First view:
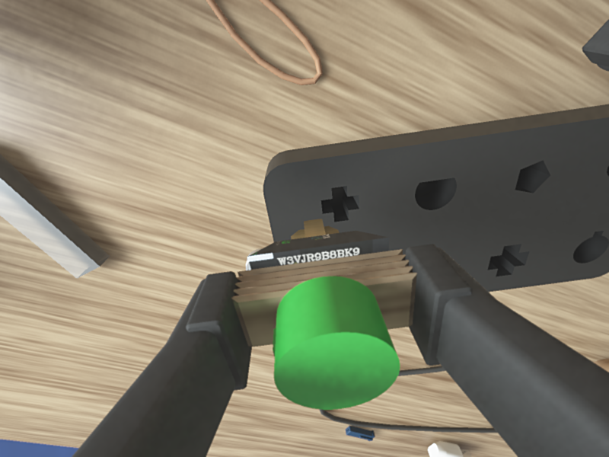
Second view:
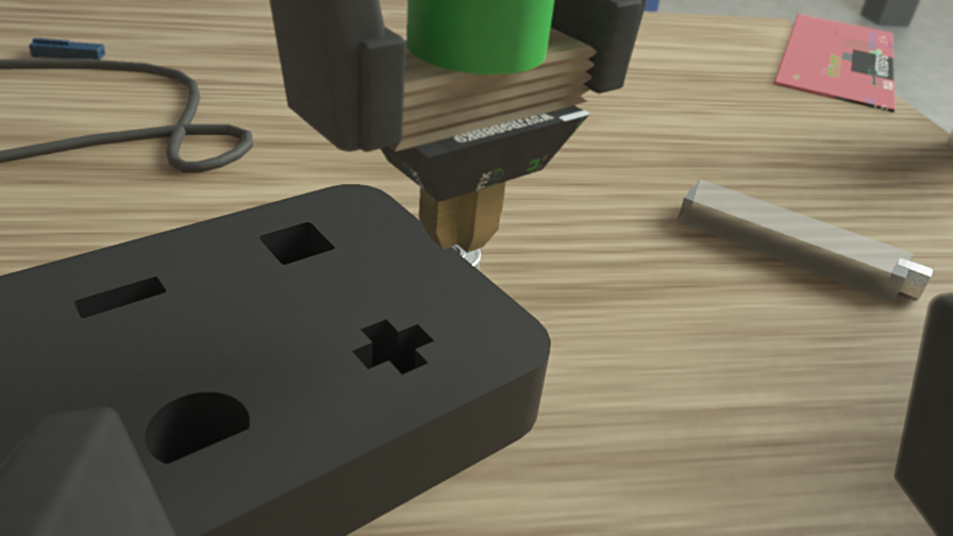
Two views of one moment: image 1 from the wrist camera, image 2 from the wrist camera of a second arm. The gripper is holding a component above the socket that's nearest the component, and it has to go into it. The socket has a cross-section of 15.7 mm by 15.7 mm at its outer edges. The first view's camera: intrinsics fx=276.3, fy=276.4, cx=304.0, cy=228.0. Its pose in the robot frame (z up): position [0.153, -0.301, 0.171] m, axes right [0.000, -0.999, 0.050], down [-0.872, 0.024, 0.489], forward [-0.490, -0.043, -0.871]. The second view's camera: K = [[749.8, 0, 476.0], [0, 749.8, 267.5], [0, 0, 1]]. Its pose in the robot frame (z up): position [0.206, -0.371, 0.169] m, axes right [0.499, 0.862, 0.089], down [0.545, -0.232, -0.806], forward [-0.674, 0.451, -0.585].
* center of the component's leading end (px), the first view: (314, 232)
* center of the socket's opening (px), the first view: (340, 204)
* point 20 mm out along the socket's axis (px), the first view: (349, 228)
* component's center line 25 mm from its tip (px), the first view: (322, 281)
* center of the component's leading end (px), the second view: (459, 236)
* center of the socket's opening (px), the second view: (393, 345)
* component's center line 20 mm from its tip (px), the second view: (467, 141)
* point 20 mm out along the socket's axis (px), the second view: (396, 265)
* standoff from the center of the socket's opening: 23.2 mm
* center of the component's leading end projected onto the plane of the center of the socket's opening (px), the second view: (450, 329)
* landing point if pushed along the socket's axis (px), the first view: (309, 204)
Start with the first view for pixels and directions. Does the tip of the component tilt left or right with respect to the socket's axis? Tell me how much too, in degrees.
0°
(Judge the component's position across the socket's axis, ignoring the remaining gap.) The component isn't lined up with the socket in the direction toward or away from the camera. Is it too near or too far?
Too near
